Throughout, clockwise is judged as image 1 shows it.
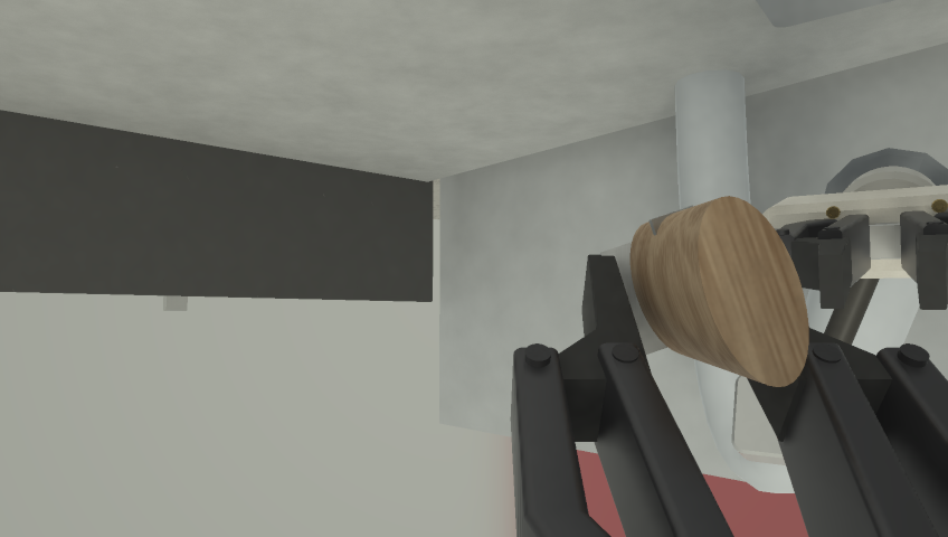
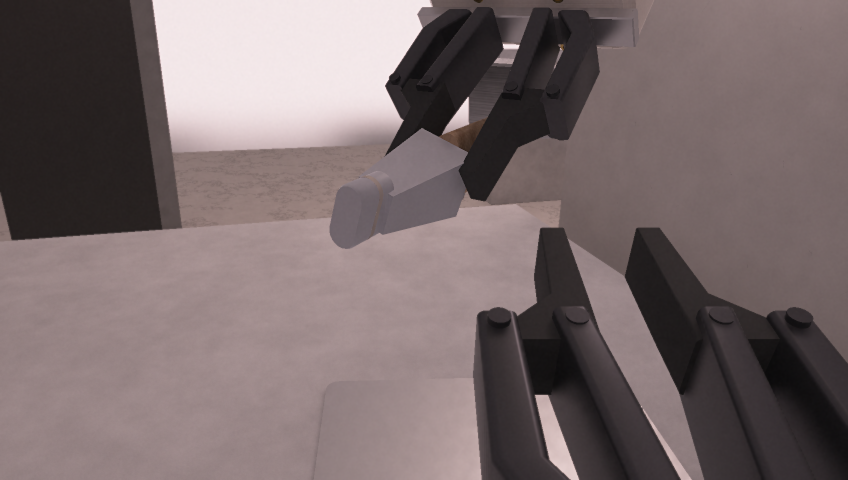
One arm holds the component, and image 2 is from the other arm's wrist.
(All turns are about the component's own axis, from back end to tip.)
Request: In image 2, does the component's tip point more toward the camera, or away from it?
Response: Toward

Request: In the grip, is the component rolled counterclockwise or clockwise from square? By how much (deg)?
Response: 18.7 deg counterclockwise
